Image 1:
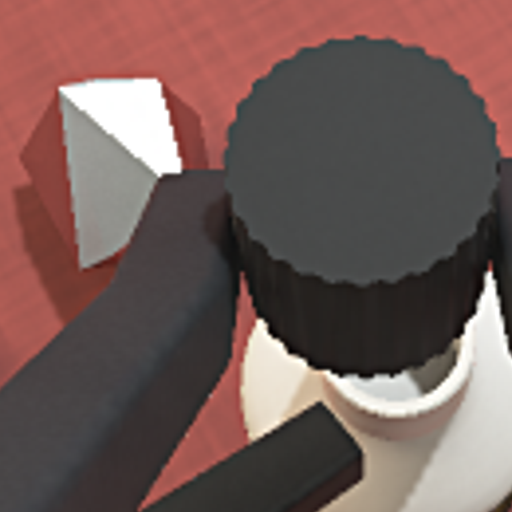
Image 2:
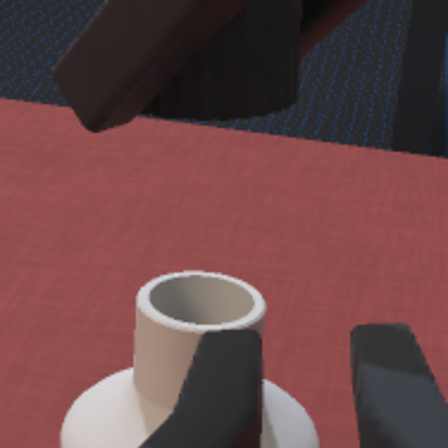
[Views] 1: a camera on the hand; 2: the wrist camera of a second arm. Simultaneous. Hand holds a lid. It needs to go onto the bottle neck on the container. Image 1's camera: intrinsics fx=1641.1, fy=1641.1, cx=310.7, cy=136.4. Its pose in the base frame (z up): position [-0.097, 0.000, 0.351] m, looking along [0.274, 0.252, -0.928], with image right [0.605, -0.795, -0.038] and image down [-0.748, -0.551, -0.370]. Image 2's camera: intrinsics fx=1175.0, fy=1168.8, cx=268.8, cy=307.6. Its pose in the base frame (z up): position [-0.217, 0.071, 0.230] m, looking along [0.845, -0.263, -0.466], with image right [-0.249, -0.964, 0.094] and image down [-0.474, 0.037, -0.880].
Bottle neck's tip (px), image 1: [396, 336]
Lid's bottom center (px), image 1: [365, 264]
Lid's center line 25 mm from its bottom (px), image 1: [361, 164]
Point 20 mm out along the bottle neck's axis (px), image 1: [398, 293]
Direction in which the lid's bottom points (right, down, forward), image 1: [0.05, 0.46, 0.89]
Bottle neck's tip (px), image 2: [201, 299]
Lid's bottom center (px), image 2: [207, 95]
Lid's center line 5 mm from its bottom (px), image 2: [207, 62]
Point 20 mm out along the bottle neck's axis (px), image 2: [210, 186]
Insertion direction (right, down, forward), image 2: [-0.09, 0.88, 0.47]
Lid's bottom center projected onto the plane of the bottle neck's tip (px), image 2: [192, 309]
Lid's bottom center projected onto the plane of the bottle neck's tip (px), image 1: [367, 345]

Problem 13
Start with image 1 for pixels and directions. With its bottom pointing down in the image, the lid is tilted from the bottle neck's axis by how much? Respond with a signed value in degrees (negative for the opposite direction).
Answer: 5

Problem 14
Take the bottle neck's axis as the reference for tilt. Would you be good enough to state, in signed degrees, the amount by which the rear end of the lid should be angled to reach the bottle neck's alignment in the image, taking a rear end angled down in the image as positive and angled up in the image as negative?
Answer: +5°

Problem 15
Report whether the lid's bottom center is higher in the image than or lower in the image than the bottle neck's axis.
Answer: Lower

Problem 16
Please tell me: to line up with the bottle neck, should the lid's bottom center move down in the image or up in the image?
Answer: Up

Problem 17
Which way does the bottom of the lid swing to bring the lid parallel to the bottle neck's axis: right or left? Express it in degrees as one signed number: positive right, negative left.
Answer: 0
